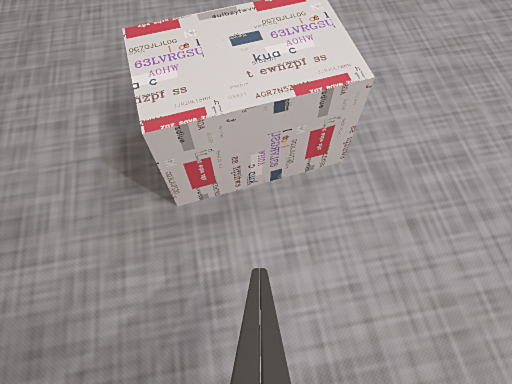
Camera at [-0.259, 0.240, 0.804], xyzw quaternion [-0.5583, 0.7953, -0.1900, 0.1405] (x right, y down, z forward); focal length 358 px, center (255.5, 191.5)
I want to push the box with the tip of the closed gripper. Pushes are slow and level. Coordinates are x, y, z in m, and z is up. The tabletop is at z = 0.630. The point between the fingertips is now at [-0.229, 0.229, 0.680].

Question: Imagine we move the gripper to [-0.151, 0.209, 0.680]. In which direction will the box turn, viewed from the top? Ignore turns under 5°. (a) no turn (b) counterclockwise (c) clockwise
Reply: a

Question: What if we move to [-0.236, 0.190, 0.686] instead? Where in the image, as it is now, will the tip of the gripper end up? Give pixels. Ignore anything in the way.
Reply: [374, 250]
